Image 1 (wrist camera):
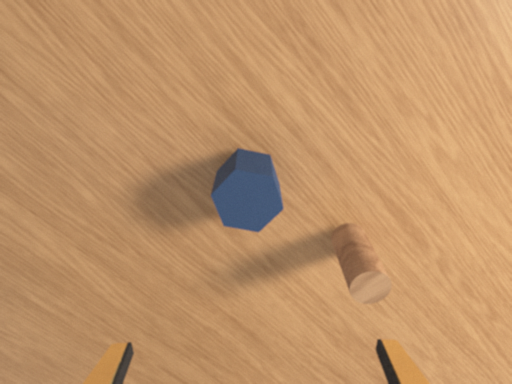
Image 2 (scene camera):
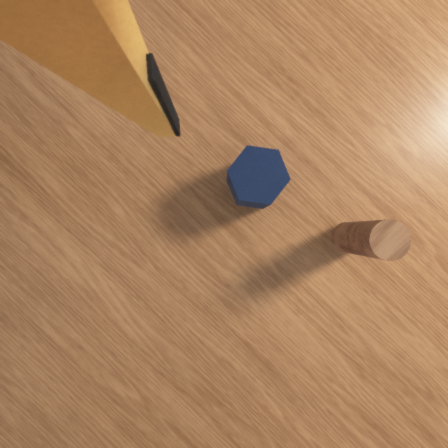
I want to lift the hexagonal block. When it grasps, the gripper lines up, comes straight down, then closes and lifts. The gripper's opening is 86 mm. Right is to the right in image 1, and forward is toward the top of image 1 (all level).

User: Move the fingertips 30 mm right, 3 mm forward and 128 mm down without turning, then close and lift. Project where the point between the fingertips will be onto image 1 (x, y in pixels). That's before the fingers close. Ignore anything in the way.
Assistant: (298, 186)

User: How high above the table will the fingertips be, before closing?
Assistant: 14 mm

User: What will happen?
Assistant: A finger hits the hexagonal block on the way in.
